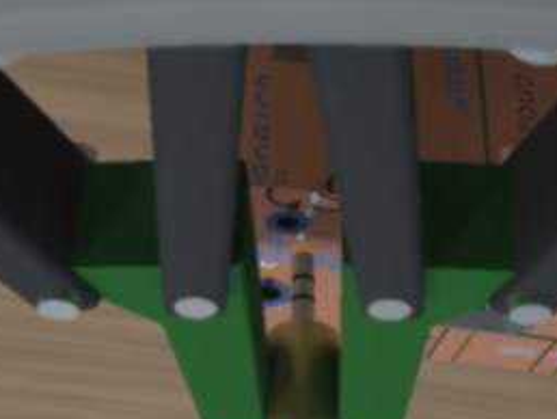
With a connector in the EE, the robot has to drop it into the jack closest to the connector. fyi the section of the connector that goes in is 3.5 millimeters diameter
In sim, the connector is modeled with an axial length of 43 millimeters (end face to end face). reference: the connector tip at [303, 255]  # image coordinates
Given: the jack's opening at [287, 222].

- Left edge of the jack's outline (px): [275, 222]
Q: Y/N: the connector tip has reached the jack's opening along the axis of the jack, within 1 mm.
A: No
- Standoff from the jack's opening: 5.9 mm
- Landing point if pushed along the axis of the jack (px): [303, 223]
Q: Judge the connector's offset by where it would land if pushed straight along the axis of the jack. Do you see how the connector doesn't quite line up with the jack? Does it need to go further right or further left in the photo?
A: It needs to go further left.
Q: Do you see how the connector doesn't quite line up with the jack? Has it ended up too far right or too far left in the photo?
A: It's ended up too far right.
